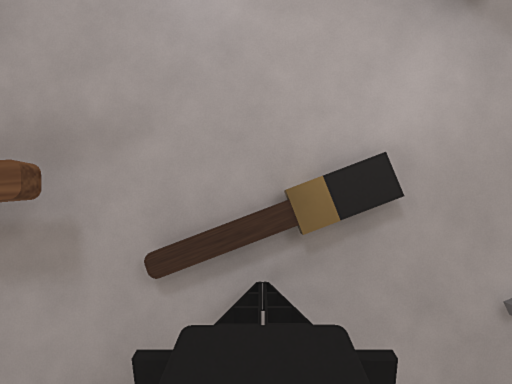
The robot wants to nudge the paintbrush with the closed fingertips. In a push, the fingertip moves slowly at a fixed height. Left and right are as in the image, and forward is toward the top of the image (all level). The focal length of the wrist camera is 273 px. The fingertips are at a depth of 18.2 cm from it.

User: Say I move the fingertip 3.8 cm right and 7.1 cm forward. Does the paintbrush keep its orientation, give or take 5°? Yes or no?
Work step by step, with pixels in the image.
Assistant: The push goes from [262, 286] to [318, 179].
In the image, it goes mostly up.
The center of mass is at [285, 215].
The push's line passes right of the center of mass.
Pushing up, right of the center of mass, turns it counterclockwise.
Answer: No

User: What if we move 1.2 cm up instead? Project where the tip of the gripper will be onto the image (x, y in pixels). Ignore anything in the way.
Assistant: [262, 291]
